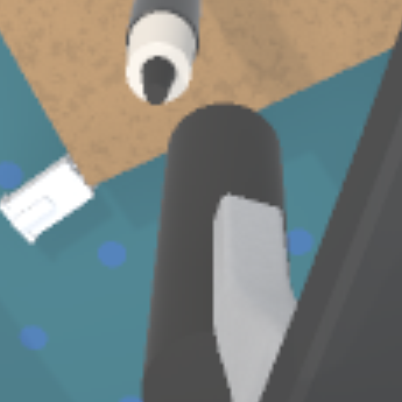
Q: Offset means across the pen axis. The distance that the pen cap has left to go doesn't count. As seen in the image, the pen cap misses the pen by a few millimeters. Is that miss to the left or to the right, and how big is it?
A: To the right, 9.9 mm

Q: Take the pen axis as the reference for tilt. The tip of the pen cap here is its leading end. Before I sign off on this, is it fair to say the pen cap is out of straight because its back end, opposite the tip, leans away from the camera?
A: Yes

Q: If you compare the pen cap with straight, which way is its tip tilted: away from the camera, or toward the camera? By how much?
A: Toward the camera, 4 degrees

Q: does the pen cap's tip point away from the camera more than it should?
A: no

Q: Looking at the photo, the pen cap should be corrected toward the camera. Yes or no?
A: Yes

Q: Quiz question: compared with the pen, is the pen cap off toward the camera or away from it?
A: Away from it
